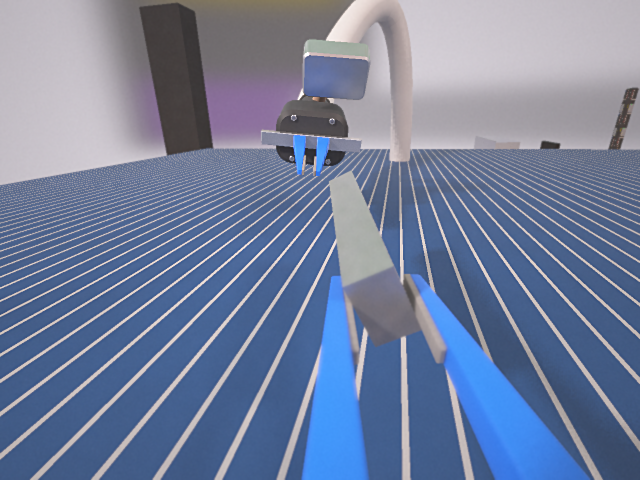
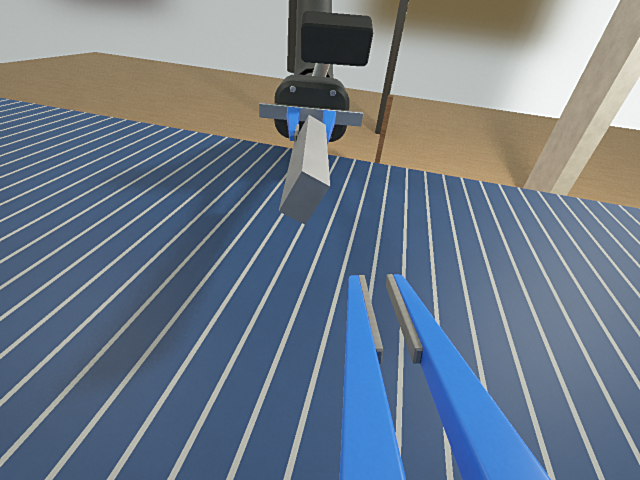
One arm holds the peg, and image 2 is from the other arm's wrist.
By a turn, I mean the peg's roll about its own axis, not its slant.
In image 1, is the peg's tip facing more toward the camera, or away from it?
away
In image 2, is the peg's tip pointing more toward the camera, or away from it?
toward
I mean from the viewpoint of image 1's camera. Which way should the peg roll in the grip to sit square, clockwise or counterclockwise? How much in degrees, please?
25.2° clockwise
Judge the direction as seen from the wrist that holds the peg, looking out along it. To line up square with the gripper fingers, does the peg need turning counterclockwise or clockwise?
clockwise
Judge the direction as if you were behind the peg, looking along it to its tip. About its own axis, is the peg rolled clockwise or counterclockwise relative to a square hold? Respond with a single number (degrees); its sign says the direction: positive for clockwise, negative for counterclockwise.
-25.2
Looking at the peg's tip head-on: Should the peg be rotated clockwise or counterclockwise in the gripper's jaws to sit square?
counterclockwise
